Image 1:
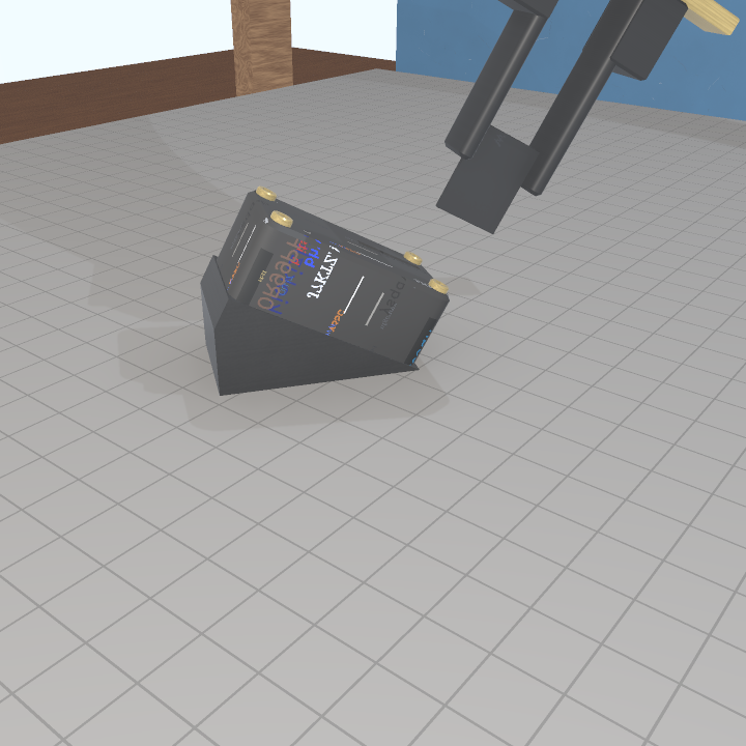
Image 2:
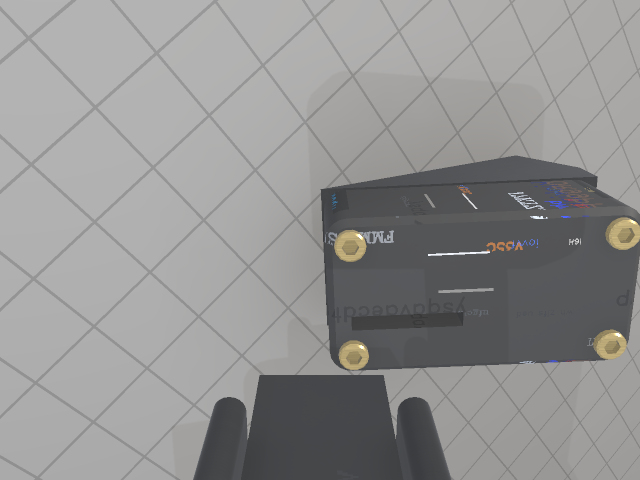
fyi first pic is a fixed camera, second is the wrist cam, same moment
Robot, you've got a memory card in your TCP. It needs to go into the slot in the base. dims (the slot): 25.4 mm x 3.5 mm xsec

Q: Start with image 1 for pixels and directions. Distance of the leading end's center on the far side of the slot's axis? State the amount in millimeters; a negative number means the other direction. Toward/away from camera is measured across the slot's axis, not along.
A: +9.5
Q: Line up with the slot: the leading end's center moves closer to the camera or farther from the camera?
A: closer
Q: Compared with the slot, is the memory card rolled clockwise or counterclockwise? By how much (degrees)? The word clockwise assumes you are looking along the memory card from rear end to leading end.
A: clockwise, 3°
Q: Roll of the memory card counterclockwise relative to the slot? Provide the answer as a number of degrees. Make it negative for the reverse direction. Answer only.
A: -3
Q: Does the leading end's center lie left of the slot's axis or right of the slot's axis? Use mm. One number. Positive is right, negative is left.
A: +17.2
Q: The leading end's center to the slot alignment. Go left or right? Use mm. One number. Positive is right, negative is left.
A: -17.2
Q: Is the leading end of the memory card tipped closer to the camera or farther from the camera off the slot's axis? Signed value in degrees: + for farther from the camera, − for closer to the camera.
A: 0
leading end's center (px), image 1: (464, 220)
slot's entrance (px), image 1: (389, 255)
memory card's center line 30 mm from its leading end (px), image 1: (508, 141)
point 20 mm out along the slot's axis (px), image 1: (416, 203)
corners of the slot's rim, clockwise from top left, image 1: (356, 239), (417, 266), (420, 270), (359, 243)
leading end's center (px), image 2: (321, 379)
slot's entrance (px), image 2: (407, 321)
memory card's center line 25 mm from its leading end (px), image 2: (321, 466)
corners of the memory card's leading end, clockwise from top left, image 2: (259, 374), (383, 374), (383, 384), (259, 384)
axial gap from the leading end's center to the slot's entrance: 21.7 mm
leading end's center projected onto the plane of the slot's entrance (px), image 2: (321, 327)
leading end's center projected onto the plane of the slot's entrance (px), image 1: (434, 274)
